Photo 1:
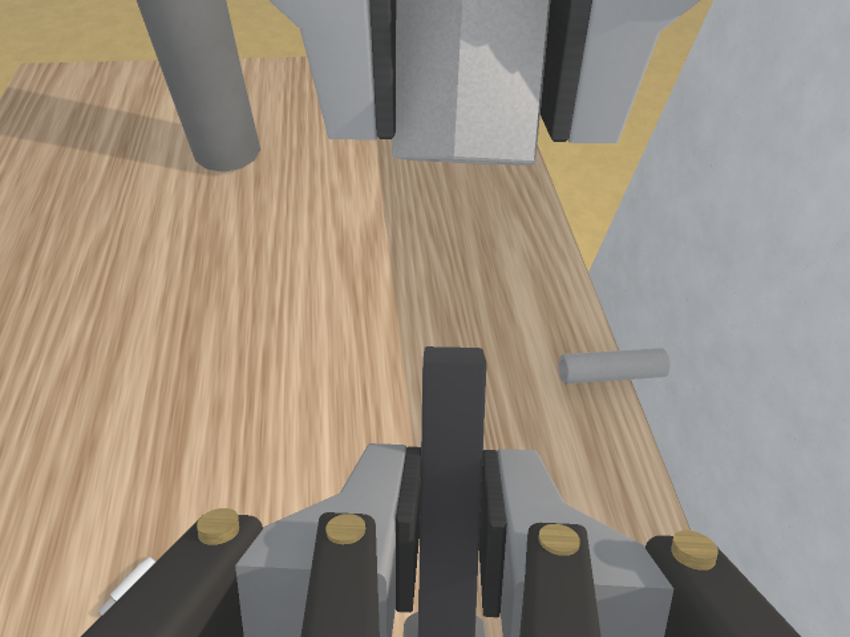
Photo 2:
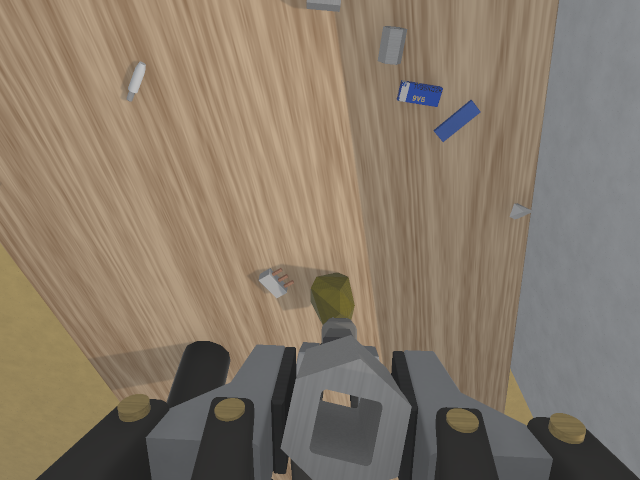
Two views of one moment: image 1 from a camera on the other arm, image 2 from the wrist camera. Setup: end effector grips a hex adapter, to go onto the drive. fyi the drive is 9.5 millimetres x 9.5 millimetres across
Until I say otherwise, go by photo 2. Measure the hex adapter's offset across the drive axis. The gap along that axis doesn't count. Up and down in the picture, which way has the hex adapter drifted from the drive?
Down
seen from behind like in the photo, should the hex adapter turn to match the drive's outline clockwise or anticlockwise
anticlockwise
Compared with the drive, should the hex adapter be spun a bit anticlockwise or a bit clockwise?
anticlockwise
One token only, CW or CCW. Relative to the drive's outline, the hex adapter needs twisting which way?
CCW
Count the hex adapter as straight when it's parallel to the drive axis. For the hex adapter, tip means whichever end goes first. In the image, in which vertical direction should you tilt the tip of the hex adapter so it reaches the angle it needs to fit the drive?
Down
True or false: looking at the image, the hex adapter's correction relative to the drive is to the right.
False
